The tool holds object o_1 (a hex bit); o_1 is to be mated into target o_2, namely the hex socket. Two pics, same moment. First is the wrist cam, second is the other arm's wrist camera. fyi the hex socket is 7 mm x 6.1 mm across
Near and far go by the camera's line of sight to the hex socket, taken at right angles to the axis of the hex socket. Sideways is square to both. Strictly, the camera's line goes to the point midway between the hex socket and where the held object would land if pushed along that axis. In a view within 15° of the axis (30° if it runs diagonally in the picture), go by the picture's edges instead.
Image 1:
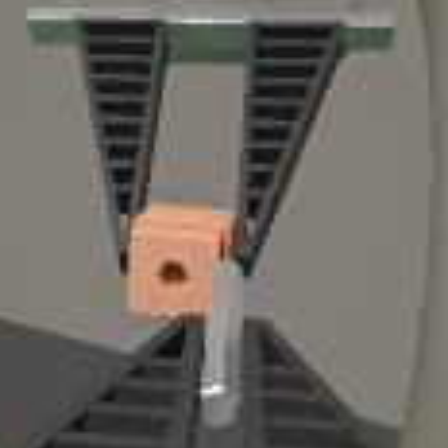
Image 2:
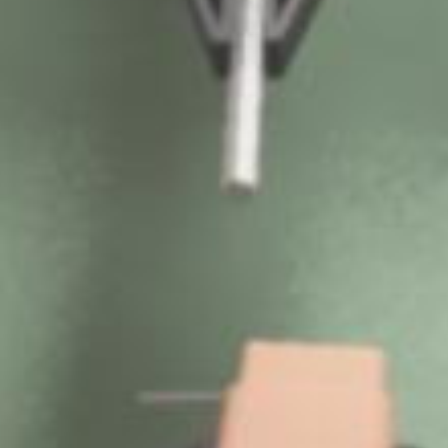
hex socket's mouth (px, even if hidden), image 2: [315, 382]
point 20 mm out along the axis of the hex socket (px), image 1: [157, 301]
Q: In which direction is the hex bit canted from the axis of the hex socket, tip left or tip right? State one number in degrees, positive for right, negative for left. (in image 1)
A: -5.3
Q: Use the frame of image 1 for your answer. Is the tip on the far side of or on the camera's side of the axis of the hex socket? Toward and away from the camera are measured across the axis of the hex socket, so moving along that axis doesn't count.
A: camera's side
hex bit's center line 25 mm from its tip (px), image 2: [245, 99]
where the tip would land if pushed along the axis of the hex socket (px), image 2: [213, 336]
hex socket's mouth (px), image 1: [173, 276]
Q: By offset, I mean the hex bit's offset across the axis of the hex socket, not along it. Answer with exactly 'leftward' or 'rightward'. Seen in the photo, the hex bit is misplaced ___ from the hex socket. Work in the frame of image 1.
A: rightward
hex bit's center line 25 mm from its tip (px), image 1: [224, 316]
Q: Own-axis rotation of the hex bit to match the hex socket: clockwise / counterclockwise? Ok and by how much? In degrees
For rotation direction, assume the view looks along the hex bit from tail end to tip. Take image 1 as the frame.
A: Hard to tell from this view: probably between 50.0° clockwise and 16.0° clockwise. I'd look again from closer, or from another side.
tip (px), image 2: [239, 193]
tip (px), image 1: [227, 272]
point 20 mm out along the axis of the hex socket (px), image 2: [325, 283]
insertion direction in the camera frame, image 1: [0.14, -0.17, 0.98]
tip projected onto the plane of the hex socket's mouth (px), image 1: [241, 238]
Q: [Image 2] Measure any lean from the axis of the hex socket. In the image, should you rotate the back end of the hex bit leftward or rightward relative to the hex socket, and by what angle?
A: Rightward, 4.9°
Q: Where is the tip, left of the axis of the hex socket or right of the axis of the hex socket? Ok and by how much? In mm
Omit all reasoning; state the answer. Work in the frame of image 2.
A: 16.2 mm left
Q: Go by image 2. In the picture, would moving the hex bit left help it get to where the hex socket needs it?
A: No
